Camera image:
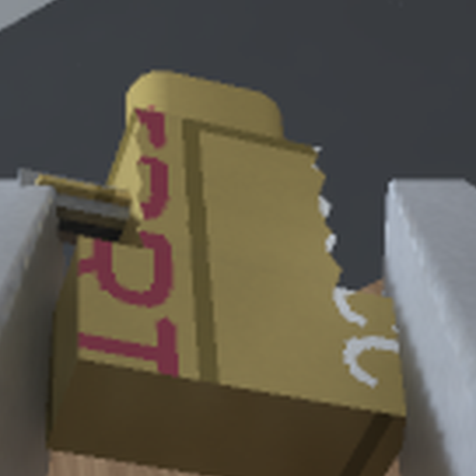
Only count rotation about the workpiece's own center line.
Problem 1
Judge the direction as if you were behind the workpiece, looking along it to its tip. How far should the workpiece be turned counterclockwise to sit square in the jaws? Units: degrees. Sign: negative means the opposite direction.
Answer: +18
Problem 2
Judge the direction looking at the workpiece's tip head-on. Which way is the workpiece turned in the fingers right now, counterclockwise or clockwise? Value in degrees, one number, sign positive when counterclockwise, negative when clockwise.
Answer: +18
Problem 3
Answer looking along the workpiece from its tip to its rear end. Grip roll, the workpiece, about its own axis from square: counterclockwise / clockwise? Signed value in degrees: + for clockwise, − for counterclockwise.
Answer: -18
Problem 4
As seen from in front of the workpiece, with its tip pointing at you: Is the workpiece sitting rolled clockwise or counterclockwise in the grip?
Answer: Counterclockwise
